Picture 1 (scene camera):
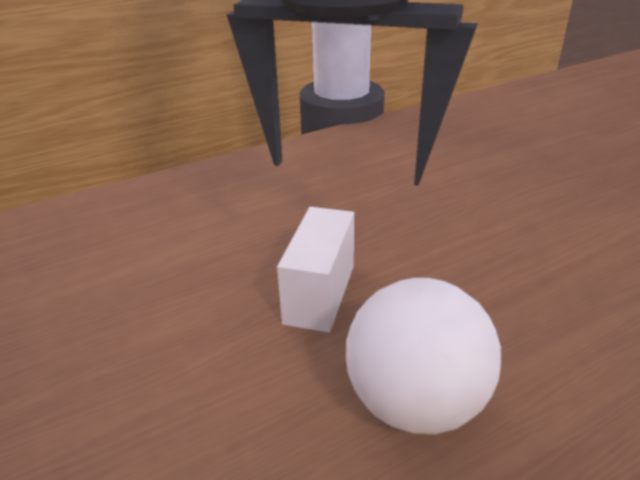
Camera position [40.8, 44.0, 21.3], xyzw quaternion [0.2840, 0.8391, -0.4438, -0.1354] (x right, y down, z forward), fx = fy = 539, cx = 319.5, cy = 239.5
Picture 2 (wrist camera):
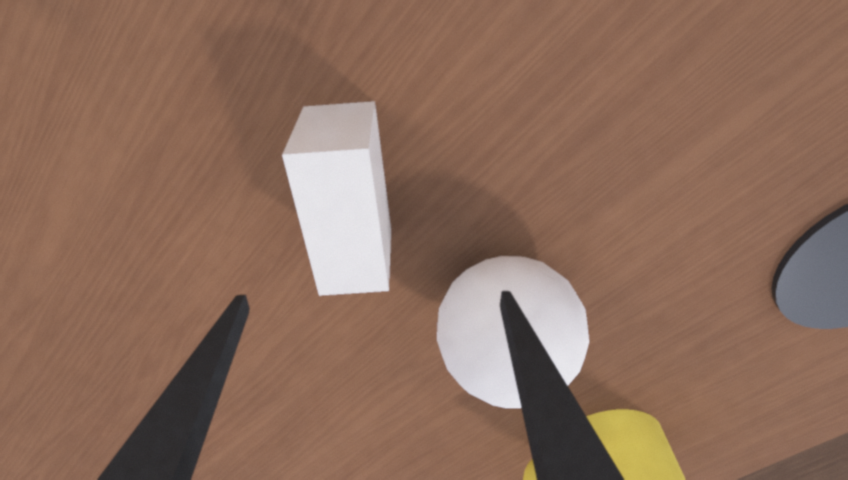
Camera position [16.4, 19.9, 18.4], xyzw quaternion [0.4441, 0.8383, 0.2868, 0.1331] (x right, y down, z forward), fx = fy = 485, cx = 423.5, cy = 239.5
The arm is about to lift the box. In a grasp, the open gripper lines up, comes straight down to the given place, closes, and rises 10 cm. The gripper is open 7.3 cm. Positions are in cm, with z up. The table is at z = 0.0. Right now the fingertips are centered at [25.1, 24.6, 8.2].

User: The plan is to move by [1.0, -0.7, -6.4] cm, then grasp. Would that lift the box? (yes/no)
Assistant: yes

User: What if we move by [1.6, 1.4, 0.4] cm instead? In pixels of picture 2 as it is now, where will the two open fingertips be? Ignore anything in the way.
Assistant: [266, 361] and [502, 356]
